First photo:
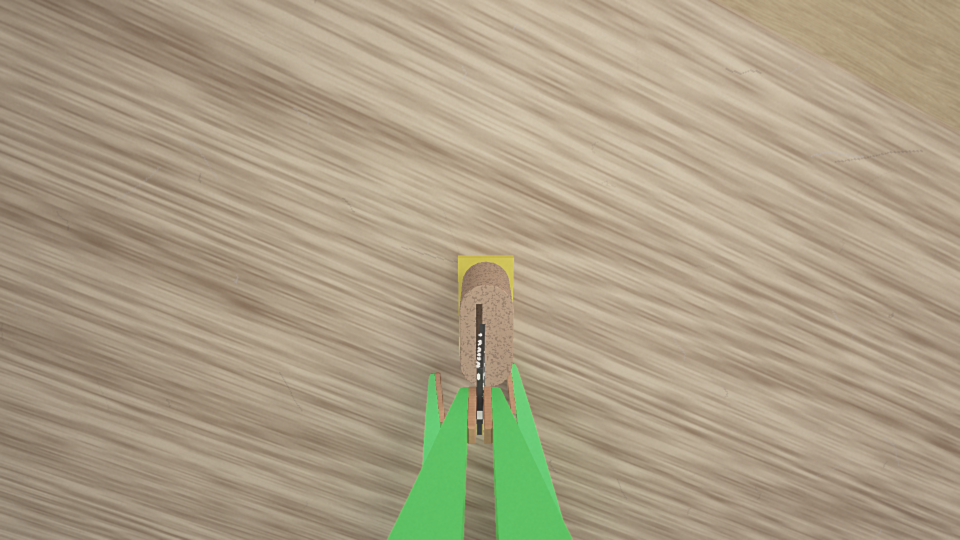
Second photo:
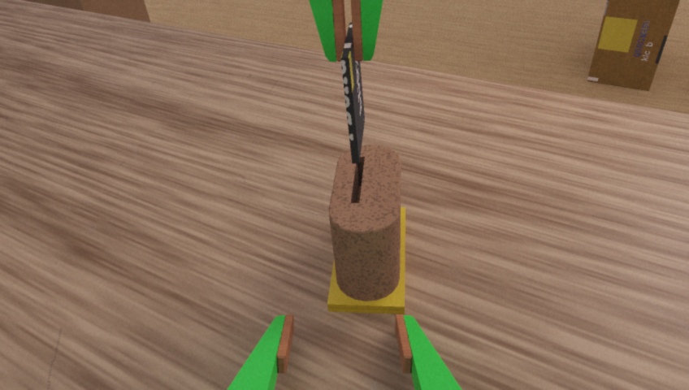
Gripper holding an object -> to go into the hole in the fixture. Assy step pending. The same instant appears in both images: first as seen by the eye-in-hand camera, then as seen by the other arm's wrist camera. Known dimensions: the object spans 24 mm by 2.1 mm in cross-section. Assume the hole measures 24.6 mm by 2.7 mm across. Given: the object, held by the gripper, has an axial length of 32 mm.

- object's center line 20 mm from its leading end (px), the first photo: (480, 382)
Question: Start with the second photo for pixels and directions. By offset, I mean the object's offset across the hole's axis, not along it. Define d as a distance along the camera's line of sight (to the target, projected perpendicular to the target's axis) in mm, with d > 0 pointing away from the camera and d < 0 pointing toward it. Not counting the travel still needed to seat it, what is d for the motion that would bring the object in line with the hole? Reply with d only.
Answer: 1.3
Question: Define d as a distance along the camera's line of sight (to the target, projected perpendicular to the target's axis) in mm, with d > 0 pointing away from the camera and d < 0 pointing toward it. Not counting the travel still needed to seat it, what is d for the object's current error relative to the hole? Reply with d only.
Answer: -1.3
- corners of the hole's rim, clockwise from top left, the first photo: (475, 304), (482, 304), (482, 360), (476, 360)
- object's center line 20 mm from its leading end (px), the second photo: (353, 80)
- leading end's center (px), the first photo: (482, 353)
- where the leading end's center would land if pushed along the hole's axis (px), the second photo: (361, 180)
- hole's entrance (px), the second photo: (358, 178)
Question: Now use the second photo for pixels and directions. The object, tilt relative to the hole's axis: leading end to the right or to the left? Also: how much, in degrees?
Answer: right, 1.7°
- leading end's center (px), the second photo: (358, 141)
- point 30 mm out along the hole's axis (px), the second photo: (352, 95)
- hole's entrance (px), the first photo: (479, 332)
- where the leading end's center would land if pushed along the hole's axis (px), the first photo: (482, 335)
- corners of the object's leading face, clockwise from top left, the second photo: (358, 120), (365, 120), (359, 164), (352, 164)
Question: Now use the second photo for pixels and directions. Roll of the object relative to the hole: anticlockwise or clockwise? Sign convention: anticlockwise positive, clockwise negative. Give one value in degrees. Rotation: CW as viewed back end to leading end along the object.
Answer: 0.0
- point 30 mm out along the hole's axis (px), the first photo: (479, 371)
